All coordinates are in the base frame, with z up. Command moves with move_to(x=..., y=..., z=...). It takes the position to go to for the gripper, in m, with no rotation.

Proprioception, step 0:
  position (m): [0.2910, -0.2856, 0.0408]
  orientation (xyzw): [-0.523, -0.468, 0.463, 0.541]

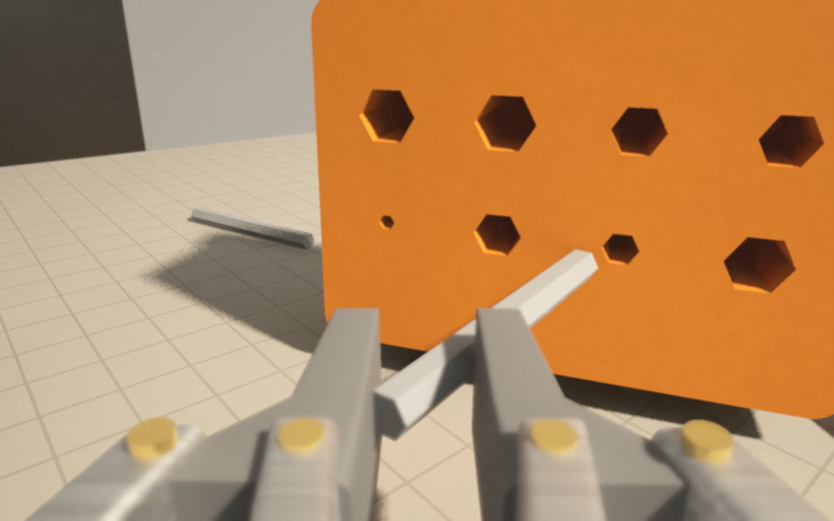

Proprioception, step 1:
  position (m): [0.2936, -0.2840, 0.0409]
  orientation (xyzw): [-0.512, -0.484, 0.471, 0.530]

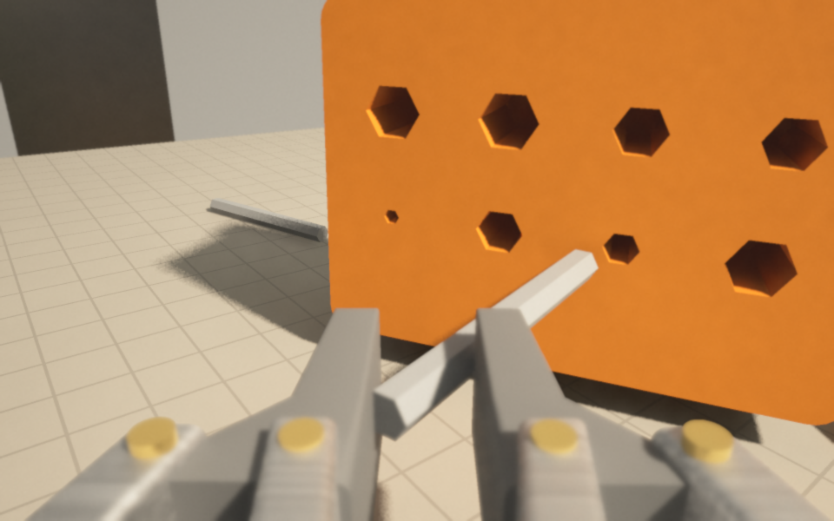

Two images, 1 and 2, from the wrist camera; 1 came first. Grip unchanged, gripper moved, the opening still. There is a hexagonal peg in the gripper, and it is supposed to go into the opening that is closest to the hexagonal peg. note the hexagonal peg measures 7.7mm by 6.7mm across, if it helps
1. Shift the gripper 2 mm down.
move_to(x=0.2936, y=-0.2840, z=0.0389)
